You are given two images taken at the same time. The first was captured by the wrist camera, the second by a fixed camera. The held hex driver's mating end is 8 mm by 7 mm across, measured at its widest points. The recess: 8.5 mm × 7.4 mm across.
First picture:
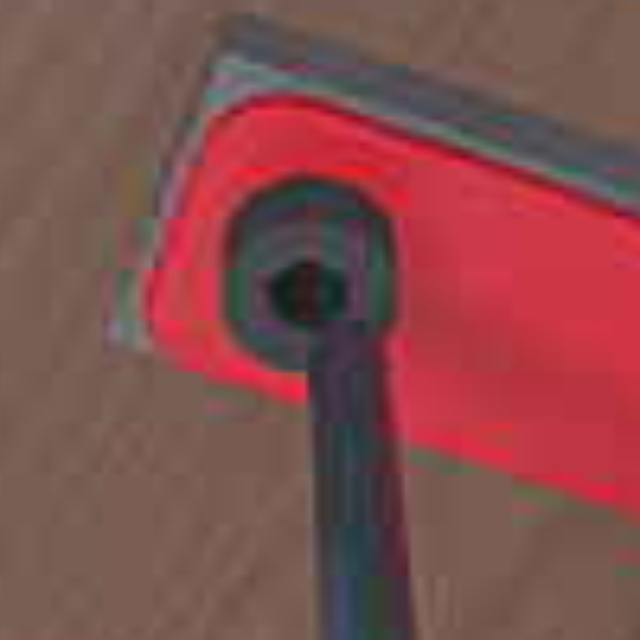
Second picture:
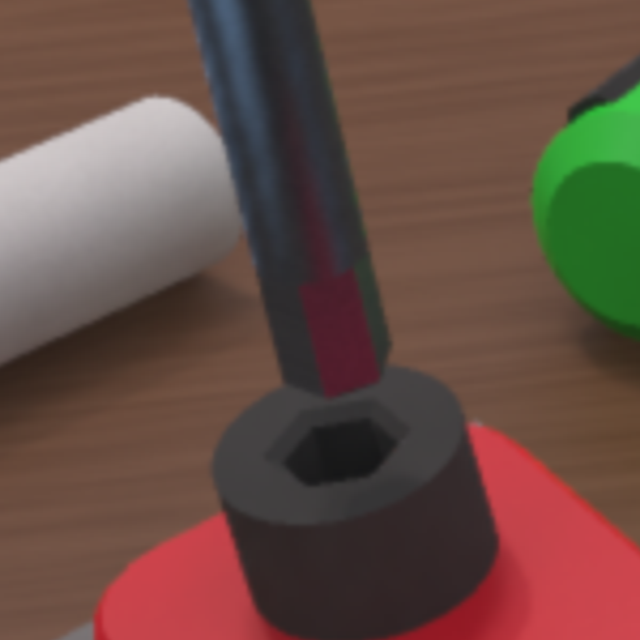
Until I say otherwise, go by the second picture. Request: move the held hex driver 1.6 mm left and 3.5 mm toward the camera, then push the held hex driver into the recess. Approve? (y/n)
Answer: No. That move goes the wrong way. Swing the held hex driver's rear end 2.7° left, pivoting on its tip. Twist it 19.3° clockwise, as seen from its rear end. Shift the held hex driver 1.6 mm left and 3.5 mm away from the camera. Then guide it straight in.
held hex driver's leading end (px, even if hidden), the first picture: (346, 349)
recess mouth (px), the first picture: (309, 299)
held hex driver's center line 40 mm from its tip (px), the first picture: (364, 577)
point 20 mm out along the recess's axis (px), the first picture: (308, 404)
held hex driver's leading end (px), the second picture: (339, 370)
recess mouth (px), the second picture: (336, 442)
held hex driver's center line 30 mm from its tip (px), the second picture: (250, 4)
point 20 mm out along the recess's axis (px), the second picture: (265, 211)
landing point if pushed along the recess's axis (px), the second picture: (367, 464)
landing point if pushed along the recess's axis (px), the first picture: (346, 307)
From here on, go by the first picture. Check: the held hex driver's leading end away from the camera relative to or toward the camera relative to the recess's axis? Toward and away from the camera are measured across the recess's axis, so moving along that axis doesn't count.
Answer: away
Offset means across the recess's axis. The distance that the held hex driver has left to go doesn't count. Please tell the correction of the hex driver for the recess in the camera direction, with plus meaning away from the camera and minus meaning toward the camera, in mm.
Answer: -1.0 mm
